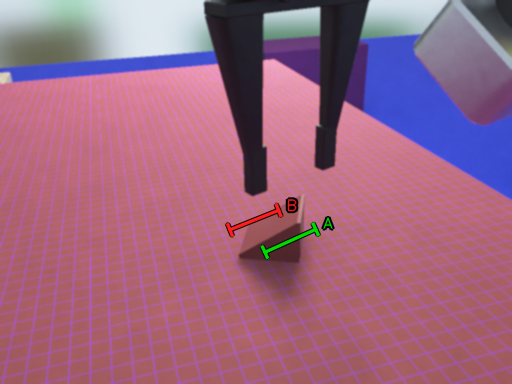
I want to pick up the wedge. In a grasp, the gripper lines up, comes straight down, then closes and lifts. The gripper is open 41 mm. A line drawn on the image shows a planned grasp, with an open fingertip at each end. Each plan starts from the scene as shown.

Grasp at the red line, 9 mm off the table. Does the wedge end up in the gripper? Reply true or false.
false

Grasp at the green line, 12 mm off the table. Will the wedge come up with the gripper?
No
